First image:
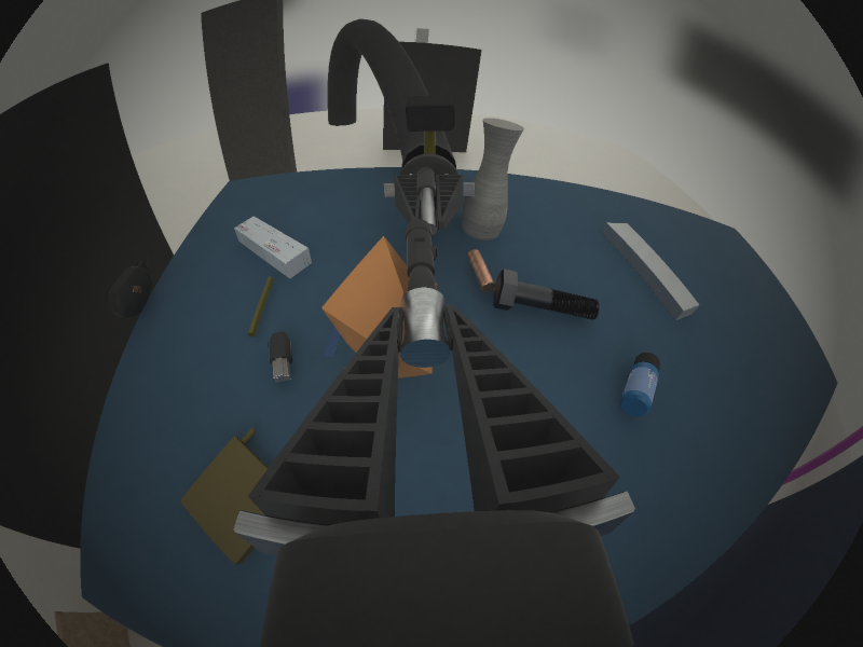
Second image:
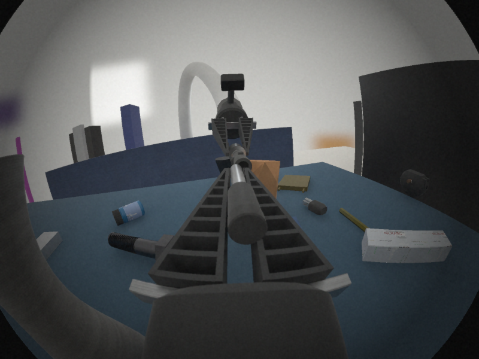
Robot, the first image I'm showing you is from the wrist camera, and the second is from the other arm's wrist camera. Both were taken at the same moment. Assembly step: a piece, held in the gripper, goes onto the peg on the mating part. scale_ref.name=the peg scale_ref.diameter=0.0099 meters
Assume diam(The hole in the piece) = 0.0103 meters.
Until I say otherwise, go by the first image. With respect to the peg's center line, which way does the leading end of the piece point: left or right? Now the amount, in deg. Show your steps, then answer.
Leading end at (418, 229)
50 mm back along its center line: (421, 284)
If it were straight, that would be at (419, 285)
The difference has a component of 2.4 px right
At about 1.99 px/mm, that's 2.4 / 1.99 = 1.2 mm
Its rear end leans asin(1.2 / 50) = 1° that way, so its leading end points left
Answer: Left, 1°
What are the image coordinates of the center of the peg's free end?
(428, 229)
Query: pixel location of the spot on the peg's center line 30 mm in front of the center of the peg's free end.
(430, 259)
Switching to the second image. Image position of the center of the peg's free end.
(236, 169)
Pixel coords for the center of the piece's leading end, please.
(243, 166)
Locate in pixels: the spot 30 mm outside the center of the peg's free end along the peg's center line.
(234, 162)
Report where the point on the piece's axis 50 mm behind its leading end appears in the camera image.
(238, 156)
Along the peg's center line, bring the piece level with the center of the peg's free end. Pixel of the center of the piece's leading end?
(243, 167)
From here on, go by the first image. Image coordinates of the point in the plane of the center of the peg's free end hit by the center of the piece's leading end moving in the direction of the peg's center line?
(418, 227)
